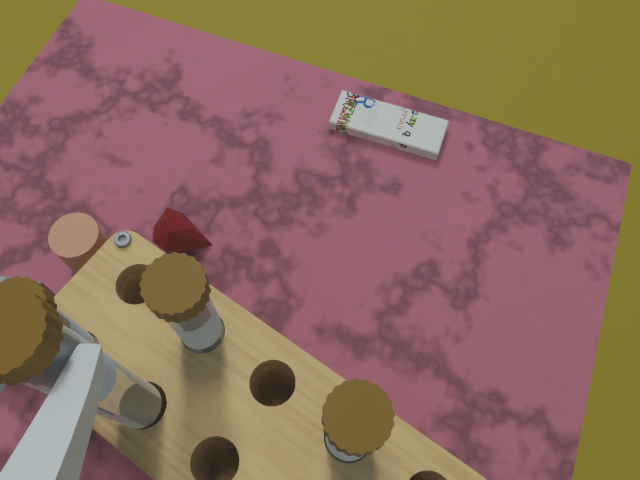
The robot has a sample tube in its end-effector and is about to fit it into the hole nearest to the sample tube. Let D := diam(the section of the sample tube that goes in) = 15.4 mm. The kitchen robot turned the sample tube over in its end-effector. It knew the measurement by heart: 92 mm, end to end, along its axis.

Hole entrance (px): (143, 405)
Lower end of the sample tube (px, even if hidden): (139, 405)
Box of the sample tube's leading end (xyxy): [119, 385, 160, 426]
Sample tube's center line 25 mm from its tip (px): (114, 391)
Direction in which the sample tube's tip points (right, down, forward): [0.04, 0.43, 0.90]
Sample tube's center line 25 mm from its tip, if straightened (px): (118, 392)
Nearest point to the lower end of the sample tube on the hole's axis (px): (140, 403)
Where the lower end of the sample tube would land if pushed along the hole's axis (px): (142, 407)

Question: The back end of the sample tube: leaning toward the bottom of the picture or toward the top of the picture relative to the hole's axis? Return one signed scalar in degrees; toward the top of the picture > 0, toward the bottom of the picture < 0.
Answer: 0.2

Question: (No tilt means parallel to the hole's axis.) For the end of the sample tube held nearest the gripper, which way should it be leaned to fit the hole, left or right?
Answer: right

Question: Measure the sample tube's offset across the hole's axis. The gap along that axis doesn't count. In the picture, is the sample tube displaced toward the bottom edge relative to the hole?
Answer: Yes

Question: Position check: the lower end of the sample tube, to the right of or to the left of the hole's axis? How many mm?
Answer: 0.0 mm
